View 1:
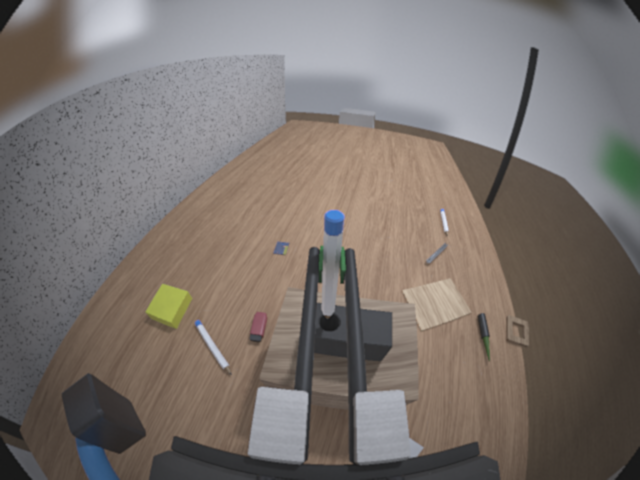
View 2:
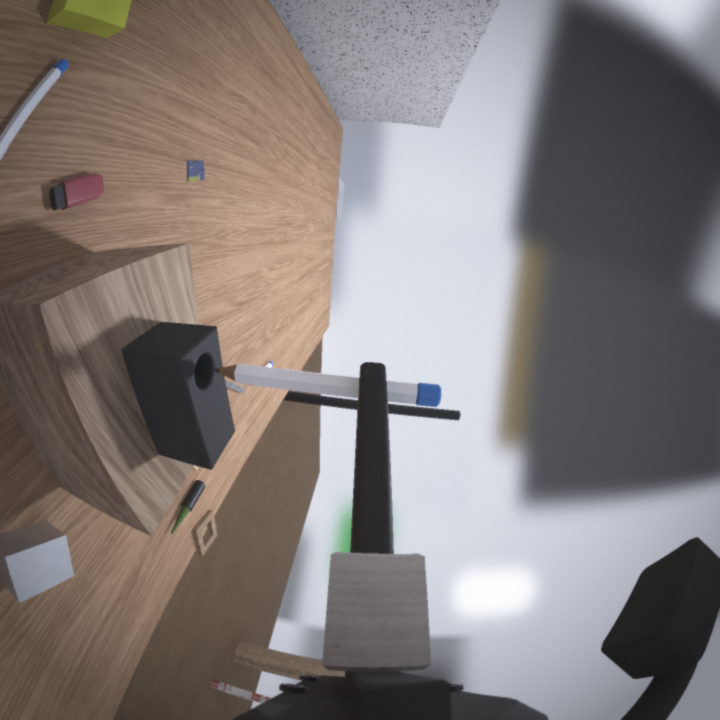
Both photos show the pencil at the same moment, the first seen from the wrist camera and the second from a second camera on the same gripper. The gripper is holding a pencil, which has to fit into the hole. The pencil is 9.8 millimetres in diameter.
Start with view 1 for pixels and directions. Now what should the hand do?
It's lined up and straight, so push it straight in.
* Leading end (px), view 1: [327, 318]
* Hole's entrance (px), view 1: [329, 321]
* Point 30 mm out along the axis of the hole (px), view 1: [331, 302]
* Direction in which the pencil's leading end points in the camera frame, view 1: [-0.02, 0.75, 0.66]
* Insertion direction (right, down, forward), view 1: [-0.03, 0.75, 0.66]
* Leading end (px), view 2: [214, 369]
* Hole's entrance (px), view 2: [205, 371]
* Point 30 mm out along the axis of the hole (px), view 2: [261, 379]
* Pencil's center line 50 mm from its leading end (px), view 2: [317, 383]
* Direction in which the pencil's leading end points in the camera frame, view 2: [-0.99, -0.10, 0.07]
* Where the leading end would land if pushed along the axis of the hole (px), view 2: [204, 368]
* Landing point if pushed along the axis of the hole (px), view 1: [327, 321]
